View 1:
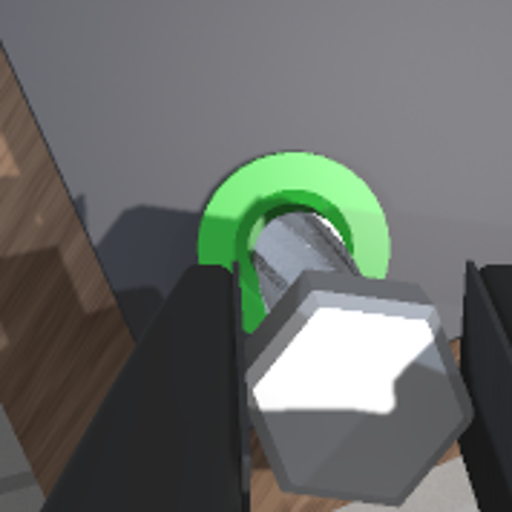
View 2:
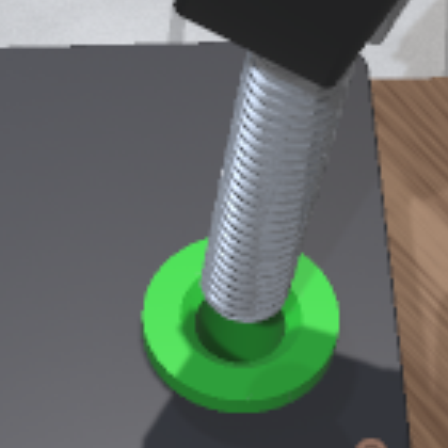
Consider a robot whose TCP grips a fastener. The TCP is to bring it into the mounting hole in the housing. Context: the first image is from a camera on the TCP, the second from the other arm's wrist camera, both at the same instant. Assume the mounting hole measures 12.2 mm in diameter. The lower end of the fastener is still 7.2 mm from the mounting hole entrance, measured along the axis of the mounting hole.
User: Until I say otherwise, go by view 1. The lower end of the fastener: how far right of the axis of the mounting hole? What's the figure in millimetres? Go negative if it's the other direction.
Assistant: 0
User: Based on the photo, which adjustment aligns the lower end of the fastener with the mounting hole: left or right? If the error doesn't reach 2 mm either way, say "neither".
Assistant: neither
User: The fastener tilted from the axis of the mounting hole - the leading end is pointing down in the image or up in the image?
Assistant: up
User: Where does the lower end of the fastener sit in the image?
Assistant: [298, 254]
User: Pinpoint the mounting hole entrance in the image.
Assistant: [293, 248]
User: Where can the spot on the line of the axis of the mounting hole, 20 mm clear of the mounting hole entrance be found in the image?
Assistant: [306, 265]
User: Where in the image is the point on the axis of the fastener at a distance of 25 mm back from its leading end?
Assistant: [313, 293]
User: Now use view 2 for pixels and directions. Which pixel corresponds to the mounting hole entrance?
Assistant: [241, 315]
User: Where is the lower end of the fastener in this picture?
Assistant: [244, 285]
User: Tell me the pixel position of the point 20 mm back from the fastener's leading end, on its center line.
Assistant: [266, 197]
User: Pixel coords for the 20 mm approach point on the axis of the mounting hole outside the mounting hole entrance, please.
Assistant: [250, 227]
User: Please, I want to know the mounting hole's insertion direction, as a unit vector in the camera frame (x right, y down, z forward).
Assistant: [0.00, 0.44, 0.90]
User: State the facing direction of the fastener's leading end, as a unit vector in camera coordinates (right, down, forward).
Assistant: [-0.06, 0.41, 0.91]
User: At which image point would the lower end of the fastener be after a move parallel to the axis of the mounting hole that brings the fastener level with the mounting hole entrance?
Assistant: [241, 315]
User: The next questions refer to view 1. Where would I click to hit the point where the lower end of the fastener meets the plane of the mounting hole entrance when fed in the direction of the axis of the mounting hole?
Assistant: [294, 249]
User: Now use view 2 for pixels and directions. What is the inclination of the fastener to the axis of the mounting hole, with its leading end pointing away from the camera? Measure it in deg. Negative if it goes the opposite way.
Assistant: +1
